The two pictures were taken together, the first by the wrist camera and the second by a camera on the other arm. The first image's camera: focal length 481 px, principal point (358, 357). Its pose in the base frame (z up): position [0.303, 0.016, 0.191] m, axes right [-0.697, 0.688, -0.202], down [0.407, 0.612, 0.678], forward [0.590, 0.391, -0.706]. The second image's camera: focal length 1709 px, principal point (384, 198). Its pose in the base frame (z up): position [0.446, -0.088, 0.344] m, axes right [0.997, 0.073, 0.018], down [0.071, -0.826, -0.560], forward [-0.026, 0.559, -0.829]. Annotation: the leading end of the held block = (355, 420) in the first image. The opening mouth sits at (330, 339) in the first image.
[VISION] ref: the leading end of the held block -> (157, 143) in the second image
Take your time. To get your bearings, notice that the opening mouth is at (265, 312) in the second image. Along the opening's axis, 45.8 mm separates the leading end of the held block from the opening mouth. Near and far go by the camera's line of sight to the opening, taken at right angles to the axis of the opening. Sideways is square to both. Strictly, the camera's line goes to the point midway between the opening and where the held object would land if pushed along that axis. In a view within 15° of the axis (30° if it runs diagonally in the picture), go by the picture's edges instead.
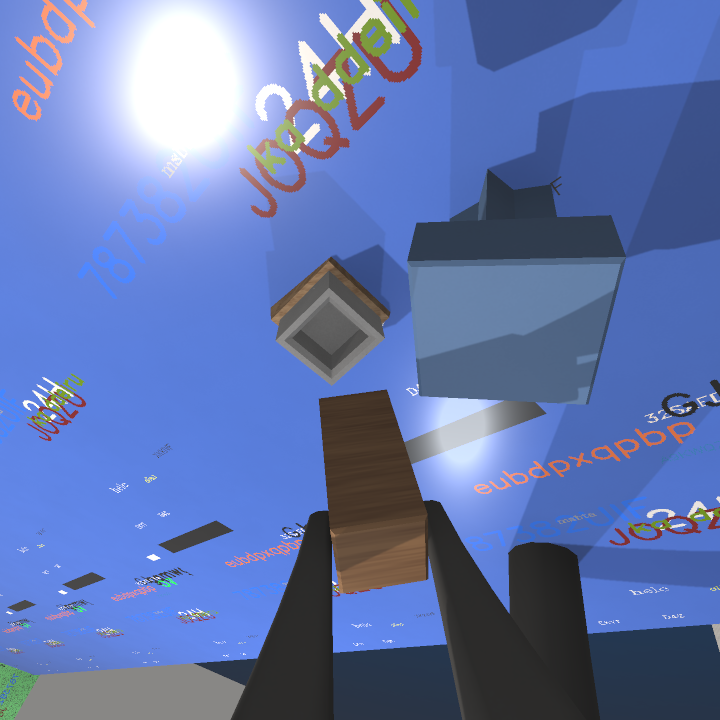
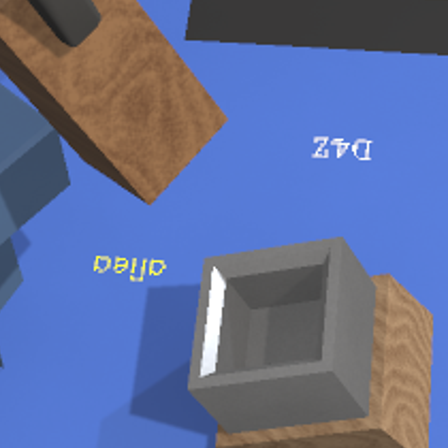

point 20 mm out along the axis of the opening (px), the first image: (330, 365)
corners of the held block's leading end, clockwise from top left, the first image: (321, 399), (383, 390), (387, 440), (328, 448)
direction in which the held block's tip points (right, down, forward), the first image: [-0.12, -0.47, 0.88]
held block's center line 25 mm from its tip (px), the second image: (83, 55)
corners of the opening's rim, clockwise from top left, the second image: (221, 273), (319, 258), (312, 353), (210, 366)
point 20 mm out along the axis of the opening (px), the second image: (223, 258)
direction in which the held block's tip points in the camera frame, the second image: [0.39, 0.56, 0.73]
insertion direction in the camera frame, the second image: [0.34, 0.54, 0.77]
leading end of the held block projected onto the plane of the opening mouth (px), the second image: (260, 275)
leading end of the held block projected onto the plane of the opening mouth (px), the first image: (349, 349)

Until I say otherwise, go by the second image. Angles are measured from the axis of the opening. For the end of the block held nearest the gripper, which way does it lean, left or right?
left

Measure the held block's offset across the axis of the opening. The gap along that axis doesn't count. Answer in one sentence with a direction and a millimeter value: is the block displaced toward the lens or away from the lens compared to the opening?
It is displaced 8 mm away from the lens.

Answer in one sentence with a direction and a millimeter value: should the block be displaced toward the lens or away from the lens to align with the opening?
It should be displaced 8 mm toward the lens.

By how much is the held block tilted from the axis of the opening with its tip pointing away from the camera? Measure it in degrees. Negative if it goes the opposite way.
-4
